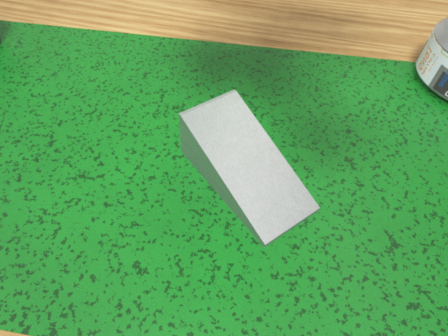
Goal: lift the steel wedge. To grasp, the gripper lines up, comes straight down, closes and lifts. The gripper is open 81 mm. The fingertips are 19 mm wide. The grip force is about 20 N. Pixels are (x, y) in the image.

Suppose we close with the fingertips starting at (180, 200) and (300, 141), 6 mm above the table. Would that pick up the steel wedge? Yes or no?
Yes
